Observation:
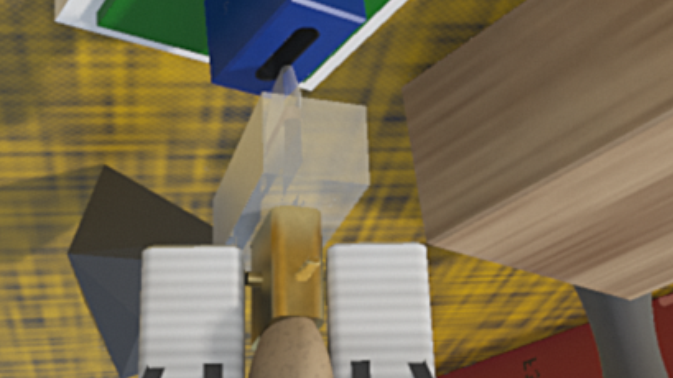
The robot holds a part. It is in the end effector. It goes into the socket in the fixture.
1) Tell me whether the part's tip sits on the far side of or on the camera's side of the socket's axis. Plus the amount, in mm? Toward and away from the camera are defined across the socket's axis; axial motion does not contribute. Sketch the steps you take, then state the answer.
Tip at (282, 78), socket at (286, 55)
Gap along the axis ≈ 0.8 mm
Pushed straight in, it lands at (281, 73)
Its miss has a component of 17.5 px away from the camera
Scale that way ≈ 4.9 px/mm
Offset = 17.5 / 4.9 = 3.6 mm
Answer: far side, 3.6 mm

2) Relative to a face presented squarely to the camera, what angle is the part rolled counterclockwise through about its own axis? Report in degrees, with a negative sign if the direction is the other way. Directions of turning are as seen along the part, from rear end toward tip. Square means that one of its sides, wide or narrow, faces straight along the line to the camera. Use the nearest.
-15

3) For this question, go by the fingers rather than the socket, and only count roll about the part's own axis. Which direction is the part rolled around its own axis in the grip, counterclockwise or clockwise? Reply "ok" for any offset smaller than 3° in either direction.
clockwise

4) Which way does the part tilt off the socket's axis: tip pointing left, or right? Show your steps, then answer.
Tip at (282, 78)
30 mm back along its center line: (286, 316)
If it were straight, that would be at (308, 313)
The difference has a component of 22.7 px left
At about 9.24 px/mm, that's 22.7 / 9.24 = 2.5 mm
Its rear end leans asin(2.5 / 30) = 5° that way, so its tip points right
Answer: right

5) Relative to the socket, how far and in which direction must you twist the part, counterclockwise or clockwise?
Twist it 17° clockwise.

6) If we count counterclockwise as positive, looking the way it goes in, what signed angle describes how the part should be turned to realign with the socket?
-17°
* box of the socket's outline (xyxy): [256, 27, 318, 80]
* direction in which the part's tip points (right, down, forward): [-0.03, -0.93, 0.36]
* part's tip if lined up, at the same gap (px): (287, 60)
